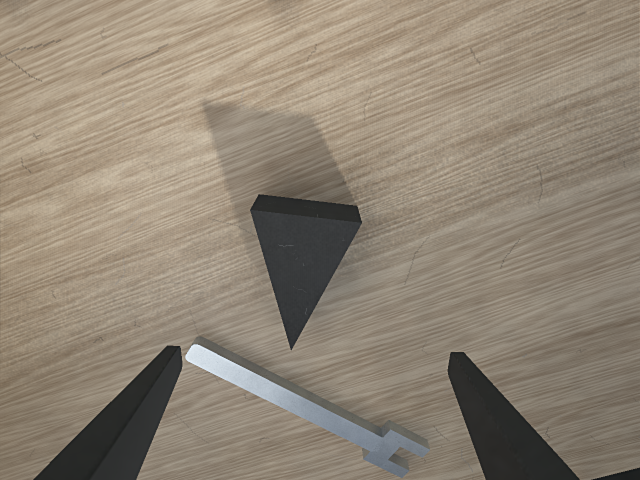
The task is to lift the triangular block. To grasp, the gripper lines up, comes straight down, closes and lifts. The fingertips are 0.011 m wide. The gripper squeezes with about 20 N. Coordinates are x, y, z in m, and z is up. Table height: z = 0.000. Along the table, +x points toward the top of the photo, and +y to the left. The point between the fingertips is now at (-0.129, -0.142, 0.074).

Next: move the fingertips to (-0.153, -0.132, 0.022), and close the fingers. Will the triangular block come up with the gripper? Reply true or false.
true

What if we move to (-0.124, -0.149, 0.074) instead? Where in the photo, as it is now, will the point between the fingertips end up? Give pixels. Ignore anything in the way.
(334, 346)

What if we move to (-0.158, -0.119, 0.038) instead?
(269, 362)

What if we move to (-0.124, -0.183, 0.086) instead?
(438, 369)

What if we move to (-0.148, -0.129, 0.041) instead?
(287, 348)
